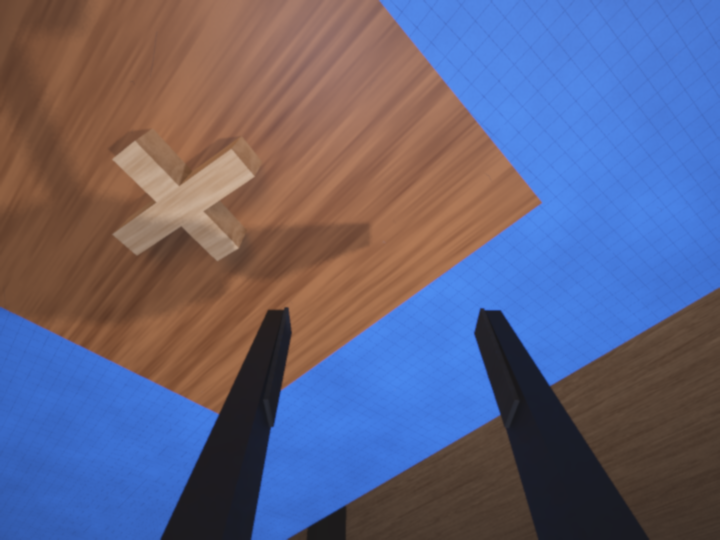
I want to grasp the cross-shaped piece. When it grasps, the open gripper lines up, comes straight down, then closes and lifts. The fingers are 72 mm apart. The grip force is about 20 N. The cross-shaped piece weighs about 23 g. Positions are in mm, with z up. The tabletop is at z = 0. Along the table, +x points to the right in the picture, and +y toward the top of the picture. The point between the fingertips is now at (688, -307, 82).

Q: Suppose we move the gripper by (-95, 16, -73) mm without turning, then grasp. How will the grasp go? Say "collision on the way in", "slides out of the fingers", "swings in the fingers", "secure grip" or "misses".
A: secure grip
